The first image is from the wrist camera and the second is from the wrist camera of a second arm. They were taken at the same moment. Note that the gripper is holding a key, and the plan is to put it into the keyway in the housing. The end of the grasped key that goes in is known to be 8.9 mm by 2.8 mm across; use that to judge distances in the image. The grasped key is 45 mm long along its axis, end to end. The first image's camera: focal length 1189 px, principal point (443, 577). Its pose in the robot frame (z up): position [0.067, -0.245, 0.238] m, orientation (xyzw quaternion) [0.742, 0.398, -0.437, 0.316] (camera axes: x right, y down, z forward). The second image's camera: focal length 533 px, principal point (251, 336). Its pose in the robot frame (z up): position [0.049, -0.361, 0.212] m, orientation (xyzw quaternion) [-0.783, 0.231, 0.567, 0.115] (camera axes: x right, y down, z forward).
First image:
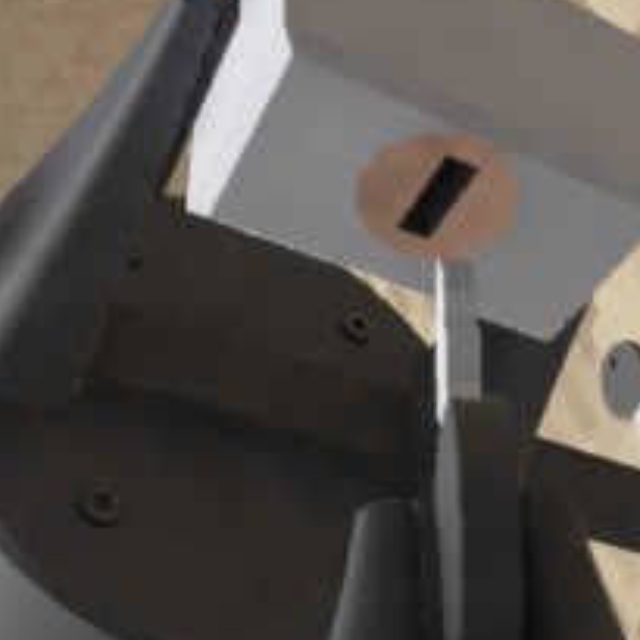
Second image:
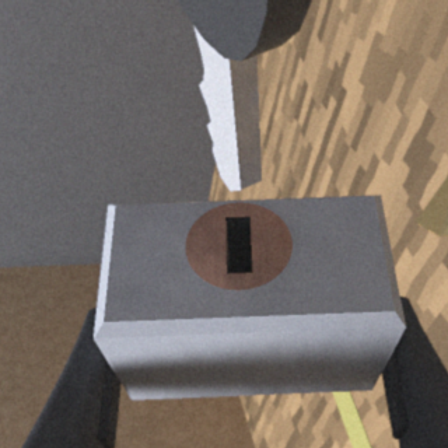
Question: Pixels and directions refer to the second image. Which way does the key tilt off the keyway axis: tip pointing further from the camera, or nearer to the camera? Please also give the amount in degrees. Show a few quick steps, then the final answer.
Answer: If it were straight, the key would be seen about 43° from end-on
It's seen about 45° from end-on
Its tail end leans 45 - 43 = 2° further from the camera, so its tip points nearer to the camera
Answer: 2° nearer
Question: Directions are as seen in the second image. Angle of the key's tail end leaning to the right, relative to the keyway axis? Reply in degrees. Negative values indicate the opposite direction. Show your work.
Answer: Tip at (235, 179)
20 mm back along its center line: (219, 17)
If it were straight, that would be at (226, 20)
The difference has a component of 6.8 px to the left
At about 11.14 px/mm, that's 6.8 / 11.14 = 0.6 mm
Its tail end leans asin(0.6 / 20) = 2° that way, so its tip points to the right
Answer: -2
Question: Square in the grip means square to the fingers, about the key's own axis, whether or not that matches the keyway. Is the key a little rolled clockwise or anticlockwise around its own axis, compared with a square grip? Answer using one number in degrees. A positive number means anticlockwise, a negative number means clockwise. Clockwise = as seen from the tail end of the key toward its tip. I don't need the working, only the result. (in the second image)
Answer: -7
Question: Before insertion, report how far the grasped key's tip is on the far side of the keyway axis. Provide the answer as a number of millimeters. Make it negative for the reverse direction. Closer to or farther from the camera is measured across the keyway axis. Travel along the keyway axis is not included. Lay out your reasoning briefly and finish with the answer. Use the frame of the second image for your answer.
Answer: The second image: tip at (235, 179), keyway at (238, 244)
The first image: tip at (454, 270), keyway at (437, 198)
Let g be the gap along the axis, d the offset away from the second image's camera, and s the offset to the right in the second image
s ≈ 0.1 mm
In the second image it looks 7.9 mm out along the axis: 0.6 g + 0.8 d = 7.9
In the first image it looks 6.0 mm out along the axis: 0.68 g - 0.63 d + 0.38 s = 6.0
Solving: g = 10.6 mm, d = 1.9 mm
Answer: 1.9
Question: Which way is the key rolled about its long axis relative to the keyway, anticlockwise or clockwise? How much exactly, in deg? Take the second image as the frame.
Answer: 26° anticlockwise
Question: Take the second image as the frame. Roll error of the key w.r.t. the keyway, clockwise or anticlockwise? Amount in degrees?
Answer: 26° anticlockwise
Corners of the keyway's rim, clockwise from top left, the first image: (446, 153), (481, 168), (428, 240), (395, 227)
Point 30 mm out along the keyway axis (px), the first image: (453, 467)
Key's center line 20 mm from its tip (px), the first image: (463, 454)
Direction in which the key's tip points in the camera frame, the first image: [-0.03, -0.85, 0.53]
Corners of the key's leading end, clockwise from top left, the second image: (220, 176), (240, 168), (250, 182), (230, 190)
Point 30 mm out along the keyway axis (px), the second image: (226, 40)
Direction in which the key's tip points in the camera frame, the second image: [0.05, 0.47, 0.88]
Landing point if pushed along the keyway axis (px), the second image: (238, 233)
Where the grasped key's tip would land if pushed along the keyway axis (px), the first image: (448, 183)
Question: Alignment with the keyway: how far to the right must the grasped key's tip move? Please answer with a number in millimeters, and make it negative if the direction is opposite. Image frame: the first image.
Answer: -1.1
